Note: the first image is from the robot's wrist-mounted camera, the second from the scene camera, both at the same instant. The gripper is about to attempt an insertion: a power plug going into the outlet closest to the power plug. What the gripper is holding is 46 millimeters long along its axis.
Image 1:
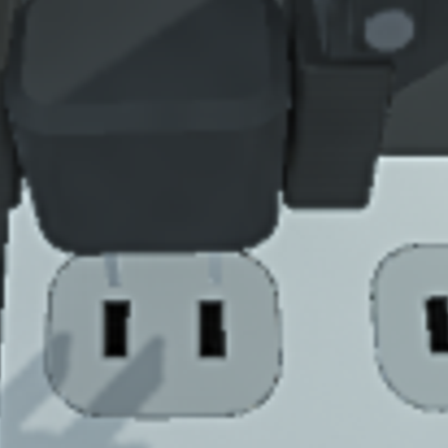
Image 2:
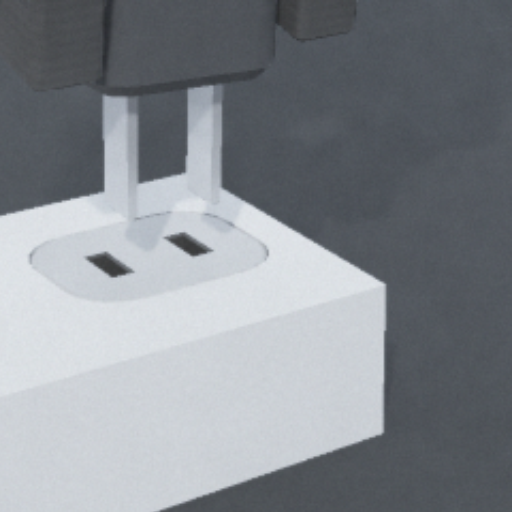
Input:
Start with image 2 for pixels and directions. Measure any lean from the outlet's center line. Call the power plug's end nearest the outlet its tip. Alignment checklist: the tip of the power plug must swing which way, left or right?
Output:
right
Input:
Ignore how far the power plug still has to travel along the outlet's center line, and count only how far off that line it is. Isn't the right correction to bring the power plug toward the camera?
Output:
No
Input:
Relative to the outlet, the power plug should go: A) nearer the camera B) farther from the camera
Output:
B
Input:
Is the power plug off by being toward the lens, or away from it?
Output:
Toward the lens, 5 mm.
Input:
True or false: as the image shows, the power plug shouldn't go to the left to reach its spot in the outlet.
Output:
False
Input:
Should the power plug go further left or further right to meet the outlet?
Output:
left
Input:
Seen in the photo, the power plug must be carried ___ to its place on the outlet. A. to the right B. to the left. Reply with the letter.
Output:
B
